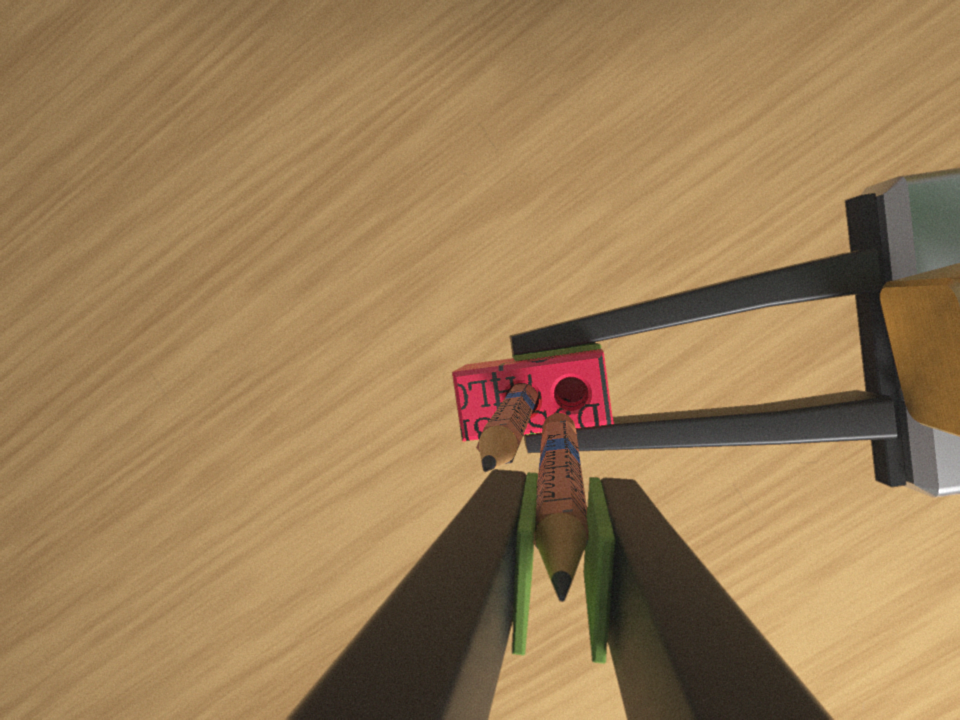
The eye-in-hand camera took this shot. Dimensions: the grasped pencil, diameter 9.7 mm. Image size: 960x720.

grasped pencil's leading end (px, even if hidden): (558, 428)
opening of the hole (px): (571, 394)
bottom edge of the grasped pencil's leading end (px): (558, 441)
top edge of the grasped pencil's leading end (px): (559, 415)
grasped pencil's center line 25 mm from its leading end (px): (559, 447)
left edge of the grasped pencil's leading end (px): (545, 428)
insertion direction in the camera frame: [0.13, -0.08, 0.99]
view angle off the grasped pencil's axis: 11°
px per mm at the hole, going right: 3.3

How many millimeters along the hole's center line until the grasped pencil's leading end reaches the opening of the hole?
Hard to tell from nearly end-on: probably 3 to 24 mm. A side view would settle it.
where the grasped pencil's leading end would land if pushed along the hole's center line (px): (559, 421)
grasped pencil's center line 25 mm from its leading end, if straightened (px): (557, 446)

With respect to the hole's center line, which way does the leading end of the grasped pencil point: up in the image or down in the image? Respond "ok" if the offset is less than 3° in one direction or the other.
ok

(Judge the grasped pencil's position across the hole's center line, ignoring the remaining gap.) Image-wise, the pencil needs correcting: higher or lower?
Higher
